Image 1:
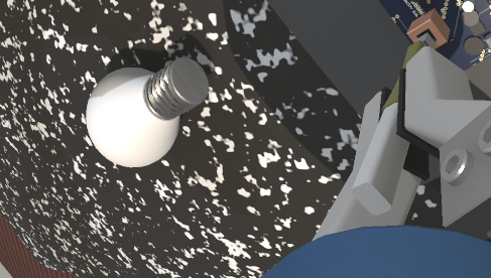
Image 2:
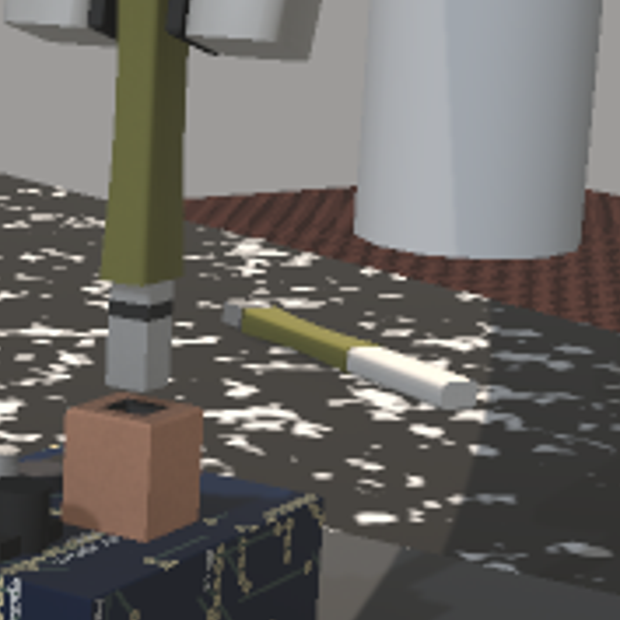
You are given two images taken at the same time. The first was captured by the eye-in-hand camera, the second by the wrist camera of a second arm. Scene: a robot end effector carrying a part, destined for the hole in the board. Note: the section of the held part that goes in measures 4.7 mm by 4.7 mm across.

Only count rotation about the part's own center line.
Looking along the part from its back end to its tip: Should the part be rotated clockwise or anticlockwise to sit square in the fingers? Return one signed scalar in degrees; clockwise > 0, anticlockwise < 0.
-14

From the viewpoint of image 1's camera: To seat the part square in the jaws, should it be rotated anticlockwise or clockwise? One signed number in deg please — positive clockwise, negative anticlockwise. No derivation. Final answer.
-14
